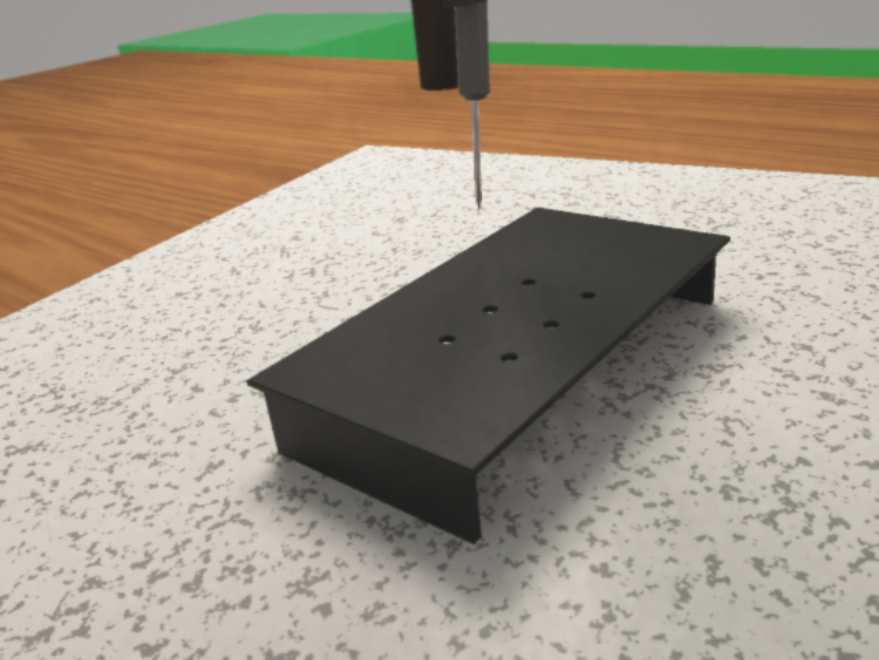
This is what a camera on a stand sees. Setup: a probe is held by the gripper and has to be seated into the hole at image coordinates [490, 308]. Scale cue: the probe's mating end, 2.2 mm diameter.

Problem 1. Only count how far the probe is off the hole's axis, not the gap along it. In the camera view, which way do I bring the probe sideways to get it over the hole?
To the right

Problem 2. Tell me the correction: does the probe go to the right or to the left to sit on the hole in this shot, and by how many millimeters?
To the right, 1.0 millimeters

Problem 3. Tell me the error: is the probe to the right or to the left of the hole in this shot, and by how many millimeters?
To the left, 1.0 millimeters

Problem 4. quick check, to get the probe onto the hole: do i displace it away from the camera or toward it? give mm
toward the camera, 36.2 mm

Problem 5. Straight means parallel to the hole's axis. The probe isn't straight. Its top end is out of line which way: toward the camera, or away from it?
away

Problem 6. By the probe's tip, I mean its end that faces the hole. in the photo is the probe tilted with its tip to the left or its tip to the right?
left

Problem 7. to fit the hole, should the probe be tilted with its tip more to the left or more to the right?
right
